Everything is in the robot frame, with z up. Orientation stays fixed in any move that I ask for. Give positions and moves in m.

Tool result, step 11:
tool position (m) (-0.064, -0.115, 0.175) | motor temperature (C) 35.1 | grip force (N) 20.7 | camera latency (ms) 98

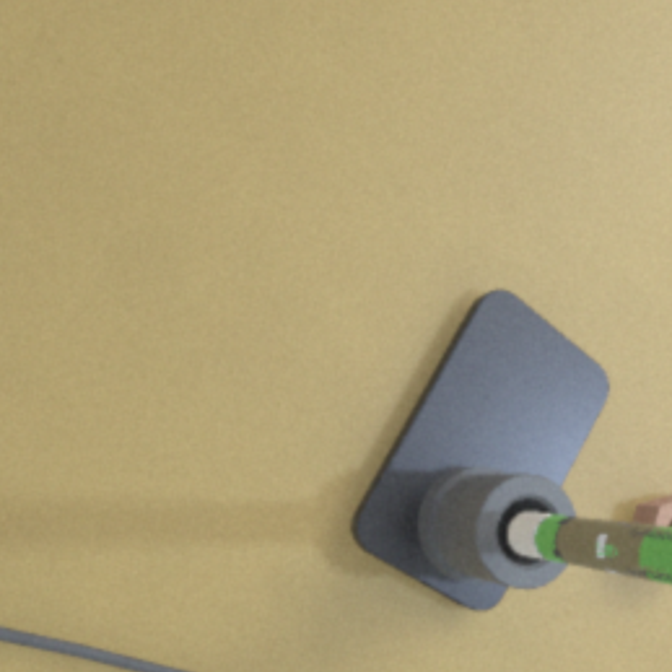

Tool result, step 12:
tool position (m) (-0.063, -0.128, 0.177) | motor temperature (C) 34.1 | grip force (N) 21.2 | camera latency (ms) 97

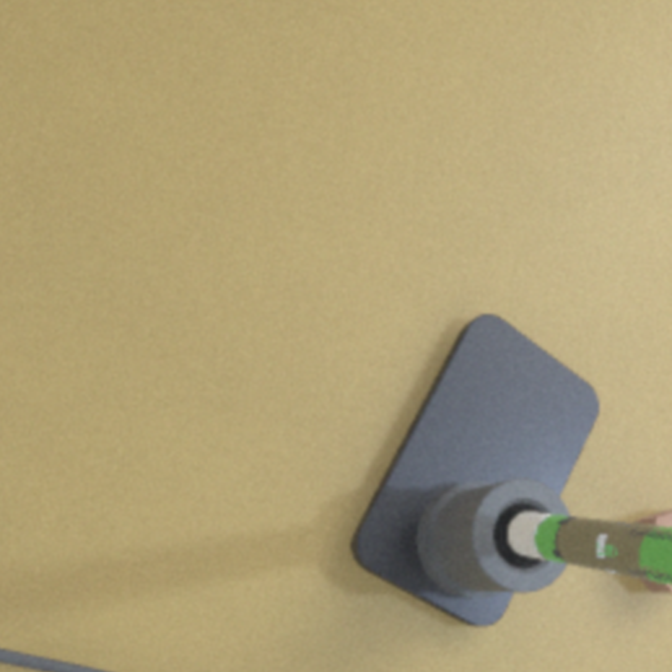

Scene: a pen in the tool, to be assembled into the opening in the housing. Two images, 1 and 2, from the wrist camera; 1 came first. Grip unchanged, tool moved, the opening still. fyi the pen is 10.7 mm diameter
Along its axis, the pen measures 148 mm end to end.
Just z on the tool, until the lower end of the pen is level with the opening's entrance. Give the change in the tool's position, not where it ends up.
(0.000, 0.000, -0.009)

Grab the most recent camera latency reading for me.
97 ms

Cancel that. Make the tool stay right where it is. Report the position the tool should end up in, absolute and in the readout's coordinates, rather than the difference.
(-0.063, -0.128, 0.177)

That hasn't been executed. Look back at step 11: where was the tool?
(-0.064, -0.115, 0.175)

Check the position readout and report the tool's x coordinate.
-0.063 m
